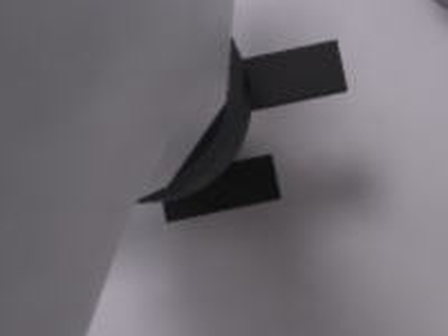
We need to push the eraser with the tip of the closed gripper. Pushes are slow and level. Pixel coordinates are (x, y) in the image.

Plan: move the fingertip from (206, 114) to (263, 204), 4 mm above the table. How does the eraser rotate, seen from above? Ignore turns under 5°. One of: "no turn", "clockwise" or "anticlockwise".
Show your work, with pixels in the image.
In the image, it goes mostly down.
The center of mass is at (220, 188).
The push's line passes right of the center of mass.
Pushing down, right of the center of mass, turns it clockwise.
Answer: clockwise
